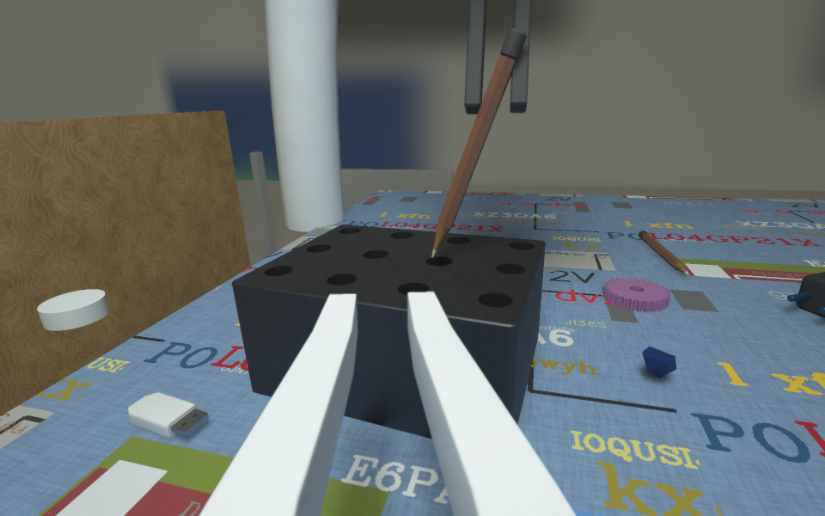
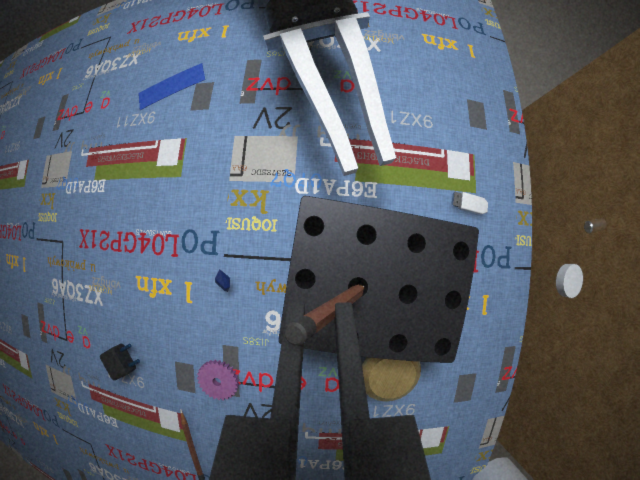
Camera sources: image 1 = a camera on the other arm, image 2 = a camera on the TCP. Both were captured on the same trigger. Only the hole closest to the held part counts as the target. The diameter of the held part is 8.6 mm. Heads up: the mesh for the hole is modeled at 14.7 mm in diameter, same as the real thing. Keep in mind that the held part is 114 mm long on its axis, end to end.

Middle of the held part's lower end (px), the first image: (432, 257)
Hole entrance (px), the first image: (439, 261)
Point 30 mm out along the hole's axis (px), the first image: (438, 206)
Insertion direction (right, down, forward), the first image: [0.03, 0.94, 0.34]
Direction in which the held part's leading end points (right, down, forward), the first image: [-0.31, 0.87, 0.38]
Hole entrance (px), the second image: (358, 287)
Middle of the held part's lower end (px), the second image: (363, 286)
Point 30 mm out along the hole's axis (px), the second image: (364, 293)
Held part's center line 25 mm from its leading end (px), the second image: (355, 292)
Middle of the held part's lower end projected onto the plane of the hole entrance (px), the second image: (362, 286)
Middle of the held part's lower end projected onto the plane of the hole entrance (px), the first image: (432, 261)

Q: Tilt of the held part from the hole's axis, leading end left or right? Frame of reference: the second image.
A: Right

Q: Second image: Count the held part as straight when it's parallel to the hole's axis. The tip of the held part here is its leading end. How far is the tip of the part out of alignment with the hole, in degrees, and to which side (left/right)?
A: 20.4 degrees, right

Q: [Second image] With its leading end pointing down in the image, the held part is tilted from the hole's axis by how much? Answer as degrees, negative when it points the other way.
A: -1.1

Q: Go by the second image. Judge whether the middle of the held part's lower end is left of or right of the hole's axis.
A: Right

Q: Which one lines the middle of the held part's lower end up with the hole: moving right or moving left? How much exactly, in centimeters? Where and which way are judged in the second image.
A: 0.4 cm left

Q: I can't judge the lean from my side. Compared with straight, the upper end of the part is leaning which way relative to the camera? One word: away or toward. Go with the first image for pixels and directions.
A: toward

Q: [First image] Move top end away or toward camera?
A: away
